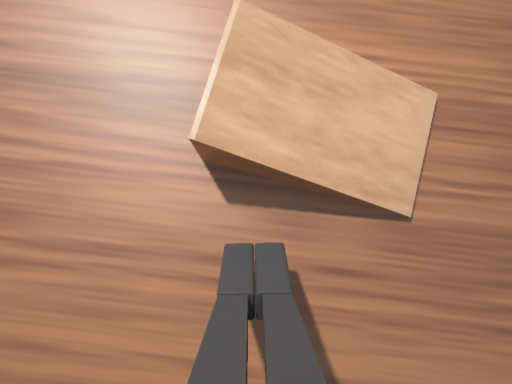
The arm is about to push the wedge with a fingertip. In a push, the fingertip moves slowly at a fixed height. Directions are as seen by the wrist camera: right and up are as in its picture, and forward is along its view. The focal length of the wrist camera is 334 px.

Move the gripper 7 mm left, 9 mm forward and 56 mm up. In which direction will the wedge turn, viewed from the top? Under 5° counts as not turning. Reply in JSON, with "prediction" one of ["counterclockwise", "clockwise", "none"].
{"prediction": "clockwise"}

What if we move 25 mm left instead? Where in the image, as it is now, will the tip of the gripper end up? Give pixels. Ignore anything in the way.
[185, 254]

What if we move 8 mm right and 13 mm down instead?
[276, 291]

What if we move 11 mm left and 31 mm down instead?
[222, 341]
